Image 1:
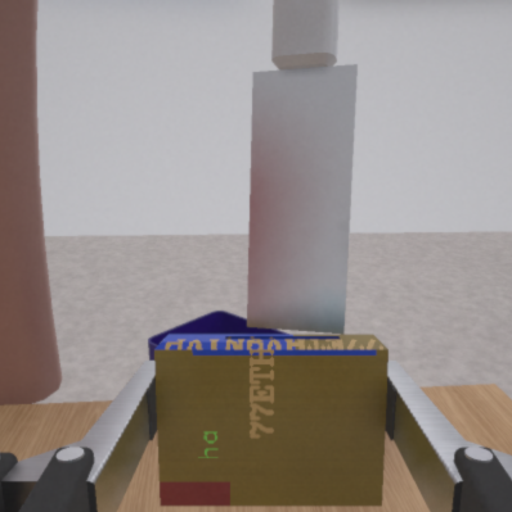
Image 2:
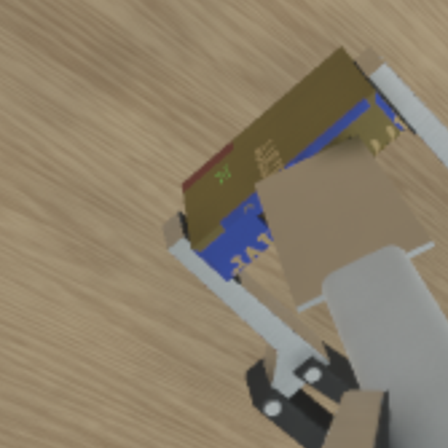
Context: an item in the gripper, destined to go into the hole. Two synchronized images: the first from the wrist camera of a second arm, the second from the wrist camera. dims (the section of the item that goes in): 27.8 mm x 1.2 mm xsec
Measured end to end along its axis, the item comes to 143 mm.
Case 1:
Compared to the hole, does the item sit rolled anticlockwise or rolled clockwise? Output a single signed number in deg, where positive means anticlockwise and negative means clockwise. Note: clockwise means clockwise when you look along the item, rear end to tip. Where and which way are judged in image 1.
-17
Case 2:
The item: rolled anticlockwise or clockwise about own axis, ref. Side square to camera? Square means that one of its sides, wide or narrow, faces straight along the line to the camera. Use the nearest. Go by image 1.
Clockwise
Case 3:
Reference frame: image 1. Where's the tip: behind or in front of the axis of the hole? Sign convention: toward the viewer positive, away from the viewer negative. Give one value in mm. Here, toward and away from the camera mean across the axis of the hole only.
-5.4
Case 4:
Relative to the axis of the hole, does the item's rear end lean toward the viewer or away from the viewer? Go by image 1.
Away
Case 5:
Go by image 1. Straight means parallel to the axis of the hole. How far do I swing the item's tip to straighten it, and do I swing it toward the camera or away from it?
2°, away from the camera
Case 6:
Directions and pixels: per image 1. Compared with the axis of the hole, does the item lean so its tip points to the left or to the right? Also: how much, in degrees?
2° left
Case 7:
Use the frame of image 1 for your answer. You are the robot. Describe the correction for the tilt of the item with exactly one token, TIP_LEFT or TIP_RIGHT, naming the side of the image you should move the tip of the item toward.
TIP_RIGHT
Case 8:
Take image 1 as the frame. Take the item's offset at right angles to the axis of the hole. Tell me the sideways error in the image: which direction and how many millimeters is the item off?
Right, 3.3 mm
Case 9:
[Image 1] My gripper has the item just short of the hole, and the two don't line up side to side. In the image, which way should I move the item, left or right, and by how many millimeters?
Left, 3.3 mm
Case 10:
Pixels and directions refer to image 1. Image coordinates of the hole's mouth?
[282, 337]
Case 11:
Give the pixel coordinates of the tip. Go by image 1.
[294, 330]
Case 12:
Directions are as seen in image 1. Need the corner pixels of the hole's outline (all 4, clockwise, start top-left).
[225, 335], [338, 335], [340, 339], [224, 339]
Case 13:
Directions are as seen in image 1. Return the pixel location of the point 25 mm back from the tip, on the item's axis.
[297, 240]
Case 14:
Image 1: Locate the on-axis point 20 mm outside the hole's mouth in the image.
[282, 263]
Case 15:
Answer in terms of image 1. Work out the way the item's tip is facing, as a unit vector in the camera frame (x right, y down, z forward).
[-0.03, 0.99, 0.12]
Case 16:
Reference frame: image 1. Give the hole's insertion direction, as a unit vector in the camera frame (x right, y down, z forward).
[0.00, 0.99, 0.16]
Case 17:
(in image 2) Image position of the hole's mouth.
[309, 182]
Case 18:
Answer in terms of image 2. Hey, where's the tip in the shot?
[306, 160]
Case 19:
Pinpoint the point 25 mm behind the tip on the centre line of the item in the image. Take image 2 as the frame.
[324, 194]
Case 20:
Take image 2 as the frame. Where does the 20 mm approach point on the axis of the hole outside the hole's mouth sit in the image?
[323, 214]
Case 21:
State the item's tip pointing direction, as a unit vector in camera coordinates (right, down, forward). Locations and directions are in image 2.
[-0.28, -0.37, 0.89]
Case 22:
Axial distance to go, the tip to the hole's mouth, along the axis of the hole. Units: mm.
0.9 mm
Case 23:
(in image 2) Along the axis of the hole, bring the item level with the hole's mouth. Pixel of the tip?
[306, 158]
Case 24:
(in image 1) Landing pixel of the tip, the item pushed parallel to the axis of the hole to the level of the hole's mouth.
[294, 333]
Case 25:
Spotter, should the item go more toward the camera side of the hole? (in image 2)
No
